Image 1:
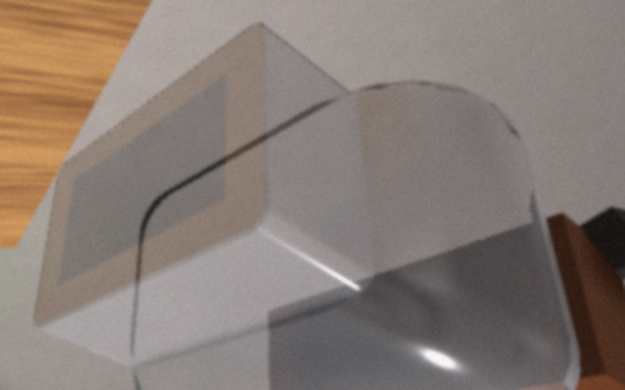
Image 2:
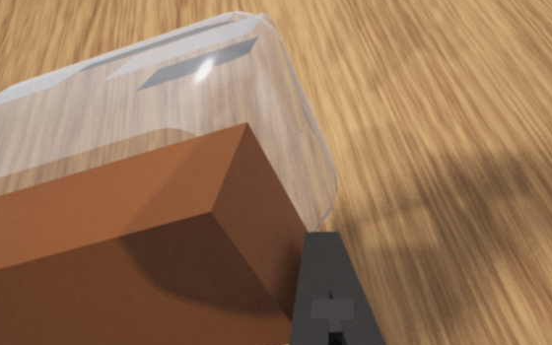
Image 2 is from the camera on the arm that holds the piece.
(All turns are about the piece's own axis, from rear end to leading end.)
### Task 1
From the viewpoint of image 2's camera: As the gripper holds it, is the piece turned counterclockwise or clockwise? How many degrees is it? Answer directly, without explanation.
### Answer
counterclockwise, 19°
